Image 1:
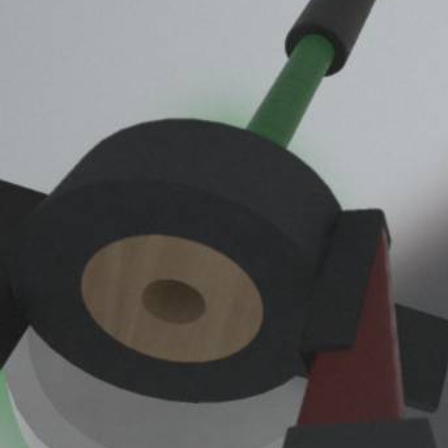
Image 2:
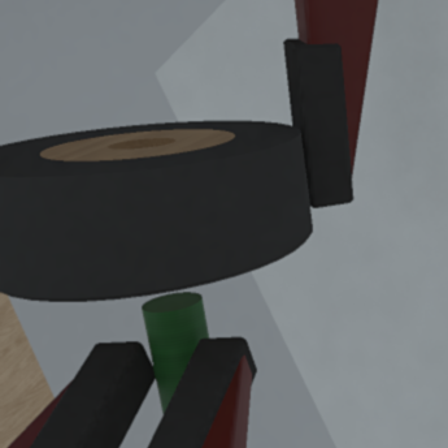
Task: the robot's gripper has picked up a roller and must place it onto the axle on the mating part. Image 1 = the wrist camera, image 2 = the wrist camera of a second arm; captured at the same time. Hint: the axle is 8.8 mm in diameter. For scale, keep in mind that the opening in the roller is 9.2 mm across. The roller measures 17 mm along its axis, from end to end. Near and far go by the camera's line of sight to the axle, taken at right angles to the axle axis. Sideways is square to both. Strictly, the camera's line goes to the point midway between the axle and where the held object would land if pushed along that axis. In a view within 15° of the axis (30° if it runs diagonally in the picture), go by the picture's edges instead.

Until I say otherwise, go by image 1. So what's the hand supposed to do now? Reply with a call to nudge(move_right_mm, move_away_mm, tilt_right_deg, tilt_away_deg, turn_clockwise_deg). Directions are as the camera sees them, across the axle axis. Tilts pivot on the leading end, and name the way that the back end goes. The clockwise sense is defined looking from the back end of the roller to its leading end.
nudge(0.0, 0.0, 0, 0, 0)
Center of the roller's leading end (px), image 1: [214, 230]
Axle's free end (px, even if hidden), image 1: [232, 199]
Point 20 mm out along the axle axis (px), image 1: [188, 276]
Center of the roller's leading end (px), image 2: [162, 249]
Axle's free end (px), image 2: [172, 301]
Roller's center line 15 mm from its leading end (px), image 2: [144, 155]
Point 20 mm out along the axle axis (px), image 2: [149, 180]
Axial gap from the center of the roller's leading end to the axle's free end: 8.8 mm
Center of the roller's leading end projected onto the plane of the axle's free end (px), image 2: [172, 301]
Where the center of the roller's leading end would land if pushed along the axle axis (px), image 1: [232, 199]
